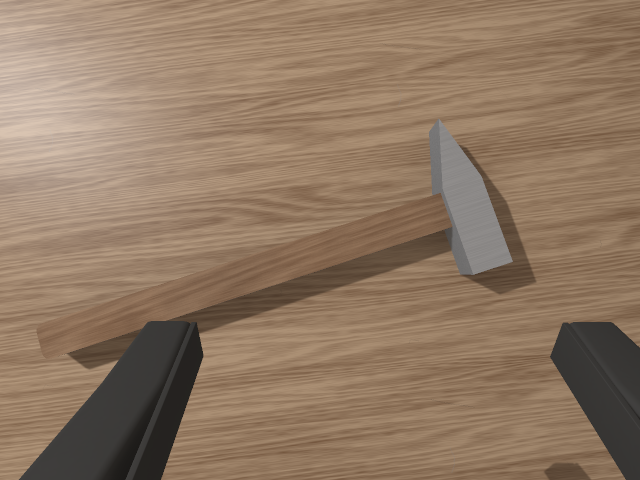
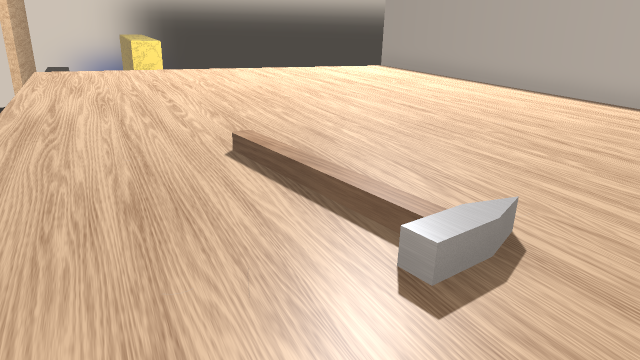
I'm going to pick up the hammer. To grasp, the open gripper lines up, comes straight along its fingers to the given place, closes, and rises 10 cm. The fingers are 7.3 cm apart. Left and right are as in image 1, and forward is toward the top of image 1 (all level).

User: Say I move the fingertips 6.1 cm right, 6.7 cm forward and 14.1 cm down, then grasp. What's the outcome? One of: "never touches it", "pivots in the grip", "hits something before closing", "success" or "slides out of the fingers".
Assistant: success
